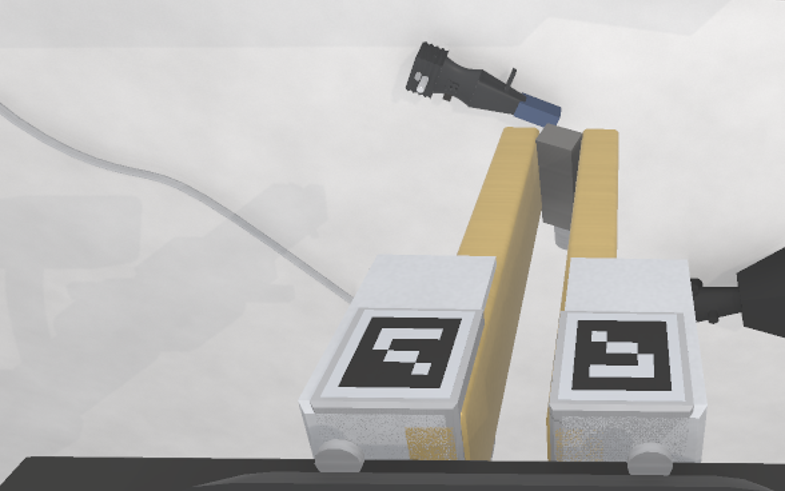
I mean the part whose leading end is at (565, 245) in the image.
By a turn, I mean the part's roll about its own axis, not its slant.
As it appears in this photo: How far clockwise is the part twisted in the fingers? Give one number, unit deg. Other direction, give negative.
20.6

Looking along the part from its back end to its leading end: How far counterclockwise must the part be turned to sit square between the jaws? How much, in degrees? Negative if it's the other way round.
20.6
